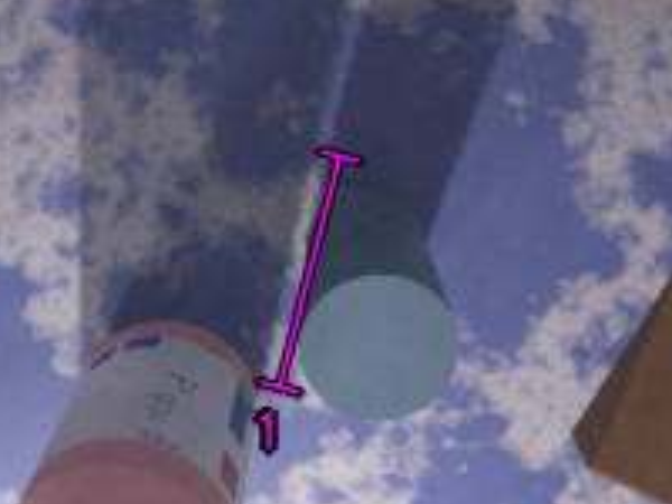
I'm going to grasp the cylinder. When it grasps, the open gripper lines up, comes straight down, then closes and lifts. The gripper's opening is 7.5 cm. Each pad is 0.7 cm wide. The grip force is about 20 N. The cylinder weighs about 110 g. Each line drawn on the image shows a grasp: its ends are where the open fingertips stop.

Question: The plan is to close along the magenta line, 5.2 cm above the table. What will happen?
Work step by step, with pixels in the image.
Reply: Open fingertips: (279, 387) and (339, 156)
Way in: clear.
The fingers overlap it by 4.5 cm from their tips.
They only catch its edge, so the first finger pushes it aside.
Answer: A finger catches its edge, and pushes it aside.
